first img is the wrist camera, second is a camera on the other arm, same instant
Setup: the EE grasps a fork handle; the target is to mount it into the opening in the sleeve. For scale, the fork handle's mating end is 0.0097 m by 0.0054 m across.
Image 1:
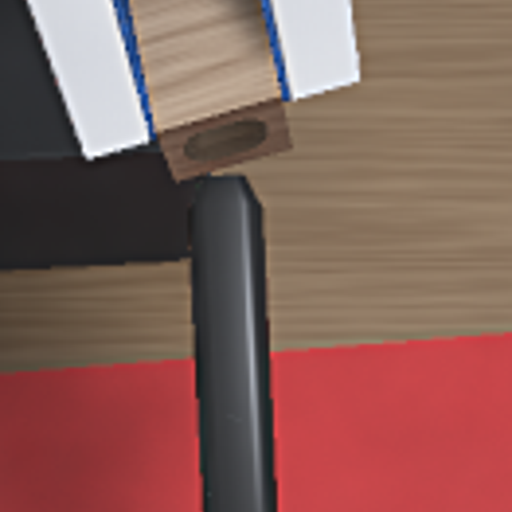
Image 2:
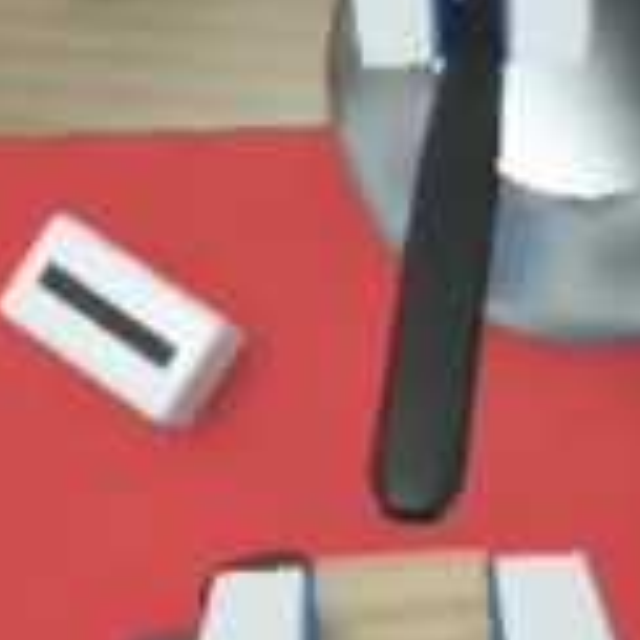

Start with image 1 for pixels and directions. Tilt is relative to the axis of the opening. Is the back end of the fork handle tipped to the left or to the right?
left
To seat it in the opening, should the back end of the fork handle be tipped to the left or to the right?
right
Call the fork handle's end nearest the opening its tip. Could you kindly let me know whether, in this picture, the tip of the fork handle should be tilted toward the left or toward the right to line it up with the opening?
The tip should be tilted toward the left.
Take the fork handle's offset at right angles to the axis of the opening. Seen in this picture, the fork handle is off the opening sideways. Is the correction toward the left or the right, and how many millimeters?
Toward the right, 1 mm
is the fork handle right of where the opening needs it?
no
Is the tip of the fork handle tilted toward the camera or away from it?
toward
